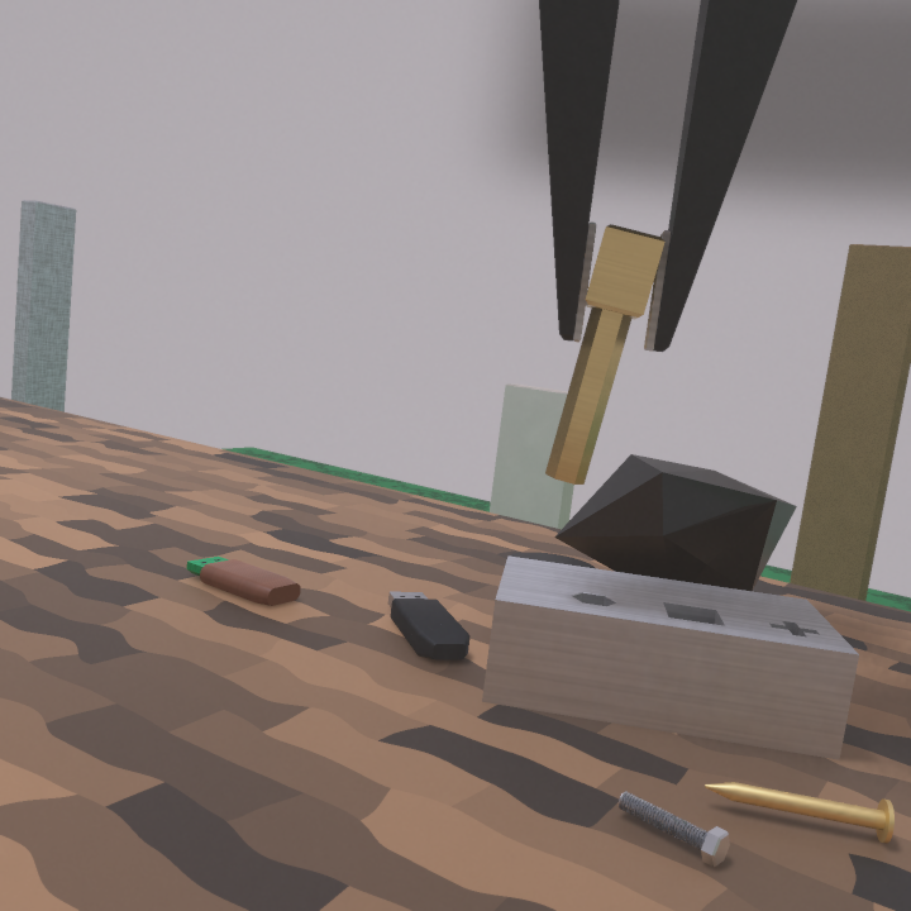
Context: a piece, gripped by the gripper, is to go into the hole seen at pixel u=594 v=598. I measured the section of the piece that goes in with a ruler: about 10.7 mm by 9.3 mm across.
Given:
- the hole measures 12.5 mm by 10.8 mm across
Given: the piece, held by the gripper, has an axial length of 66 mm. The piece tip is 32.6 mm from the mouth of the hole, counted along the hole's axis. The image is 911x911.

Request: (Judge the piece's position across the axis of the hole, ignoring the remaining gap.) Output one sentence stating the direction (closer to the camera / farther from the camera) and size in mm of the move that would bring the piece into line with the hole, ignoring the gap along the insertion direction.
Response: Move it 5.6 mm farther from the camera.
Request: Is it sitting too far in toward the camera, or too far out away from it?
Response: Too far in toward the camera
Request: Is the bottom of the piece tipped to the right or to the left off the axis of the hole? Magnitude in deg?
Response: Left, 8°
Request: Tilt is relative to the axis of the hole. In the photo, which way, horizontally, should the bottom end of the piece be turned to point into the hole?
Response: Right
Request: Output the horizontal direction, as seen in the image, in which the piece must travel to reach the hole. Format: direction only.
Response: right
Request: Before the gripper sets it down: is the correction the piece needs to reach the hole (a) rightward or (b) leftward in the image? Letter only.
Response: a
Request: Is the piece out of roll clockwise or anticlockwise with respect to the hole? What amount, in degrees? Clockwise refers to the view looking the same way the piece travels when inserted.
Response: 0°
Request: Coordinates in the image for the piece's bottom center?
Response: (564, 479)
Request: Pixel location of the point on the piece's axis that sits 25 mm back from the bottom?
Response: (590, 388)
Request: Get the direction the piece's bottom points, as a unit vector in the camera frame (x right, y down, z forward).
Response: [-0.25, 0.96, 0.15]
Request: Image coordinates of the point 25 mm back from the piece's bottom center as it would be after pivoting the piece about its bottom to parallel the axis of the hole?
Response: (577, 385)
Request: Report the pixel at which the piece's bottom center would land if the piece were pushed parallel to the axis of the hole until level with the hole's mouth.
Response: (548, 597)
